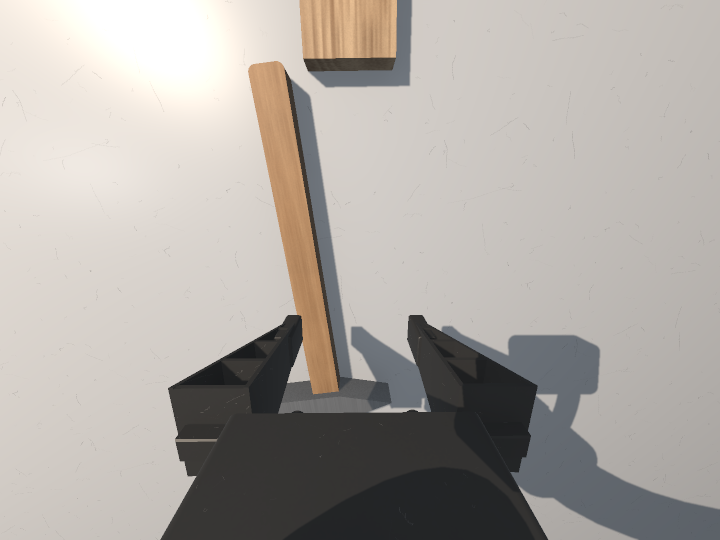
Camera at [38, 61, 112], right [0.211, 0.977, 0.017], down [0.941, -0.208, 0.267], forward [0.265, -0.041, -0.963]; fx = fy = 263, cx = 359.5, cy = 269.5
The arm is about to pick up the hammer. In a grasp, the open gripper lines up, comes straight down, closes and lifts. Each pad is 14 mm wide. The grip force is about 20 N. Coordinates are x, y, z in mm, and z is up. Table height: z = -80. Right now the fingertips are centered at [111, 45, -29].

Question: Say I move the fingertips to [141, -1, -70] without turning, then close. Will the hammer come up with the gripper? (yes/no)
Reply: yes

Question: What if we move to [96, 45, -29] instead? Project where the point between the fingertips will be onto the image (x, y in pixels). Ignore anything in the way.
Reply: [349, 304]

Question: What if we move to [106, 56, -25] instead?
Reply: [373, 319]

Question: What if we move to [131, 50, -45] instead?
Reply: [370, 341]

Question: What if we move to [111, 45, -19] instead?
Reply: [355, 336]

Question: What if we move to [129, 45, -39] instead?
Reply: [361, 344]
